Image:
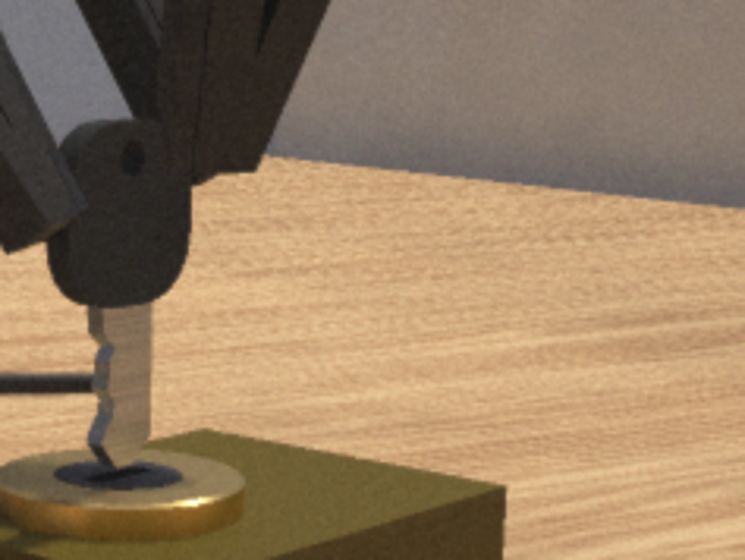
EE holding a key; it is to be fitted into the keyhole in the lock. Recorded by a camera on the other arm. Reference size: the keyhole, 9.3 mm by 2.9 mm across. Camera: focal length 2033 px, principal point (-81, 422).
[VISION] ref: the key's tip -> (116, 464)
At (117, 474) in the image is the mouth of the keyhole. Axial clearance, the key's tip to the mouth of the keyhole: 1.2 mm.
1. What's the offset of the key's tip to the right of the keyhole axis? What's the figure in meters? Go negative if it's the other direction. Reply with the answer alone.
0.000
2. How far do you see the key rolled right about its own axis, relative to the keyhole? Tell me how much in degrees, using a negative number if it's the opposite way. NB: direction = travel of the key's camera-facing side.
0.0
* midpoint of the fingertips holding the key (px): (133, 202)
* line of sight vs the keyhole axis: 76.8°
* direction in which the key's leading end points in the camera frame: [0.01, 0.98, 0.20]
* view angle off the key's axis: 77.1°
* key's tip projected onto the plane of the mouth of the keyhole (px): (116, 474)
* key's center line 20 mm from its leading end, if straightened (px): (119, 289)
